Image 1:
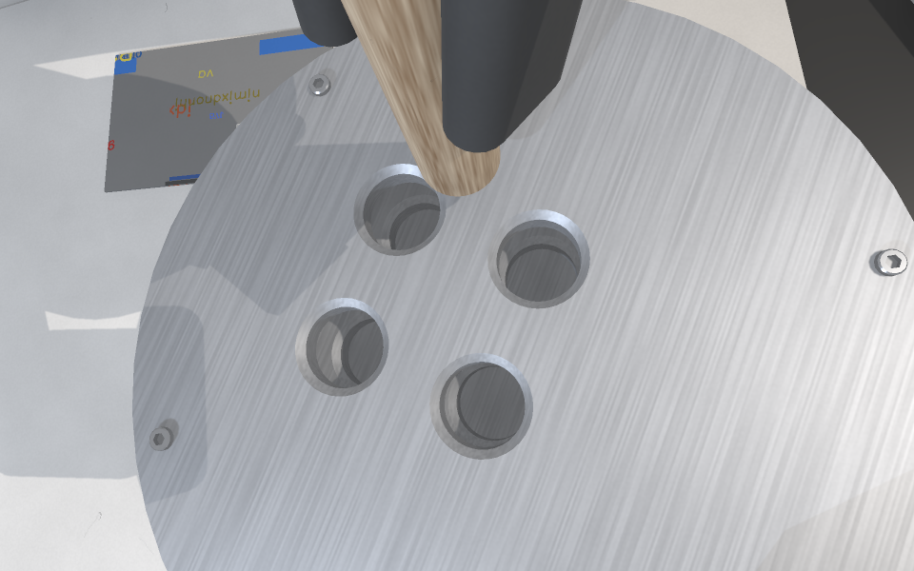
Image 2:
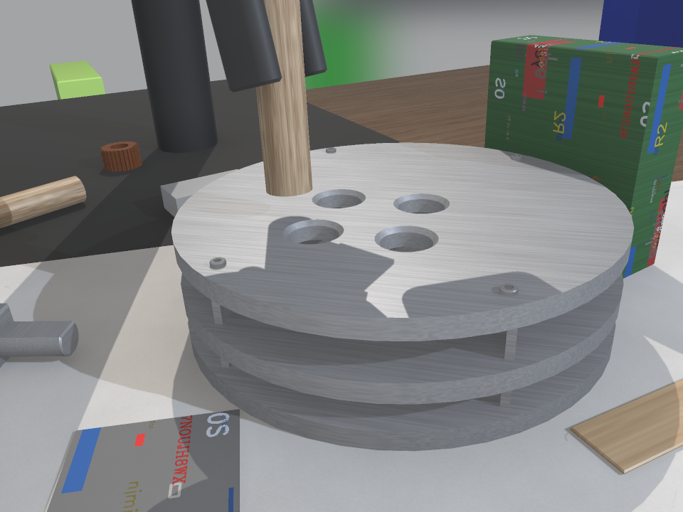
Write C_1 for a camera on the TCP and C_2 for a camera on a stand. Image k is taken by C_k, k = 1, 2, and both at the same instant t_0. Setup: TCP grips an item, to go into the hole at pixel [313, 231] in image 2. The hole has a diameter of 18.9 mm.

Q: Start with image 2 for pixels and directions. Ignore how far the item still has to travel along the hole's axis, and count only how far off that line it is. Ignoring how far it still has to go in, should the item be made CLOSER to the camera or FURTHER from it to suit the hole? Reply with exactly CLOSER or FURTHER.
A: CLOSER
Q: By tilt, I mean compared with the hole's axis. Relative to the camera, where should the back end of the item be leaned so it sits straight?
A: Toward the camera
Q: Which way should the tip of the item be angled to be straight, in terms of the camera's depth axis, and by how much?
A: Away from the camera, 3°
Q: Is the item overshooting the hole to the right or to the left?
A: left
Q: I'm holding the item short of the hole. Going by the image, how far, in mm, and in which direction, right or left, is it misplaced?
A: 7.7 mm, left
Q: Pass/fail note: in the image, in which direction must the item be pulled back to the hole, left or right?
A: Right
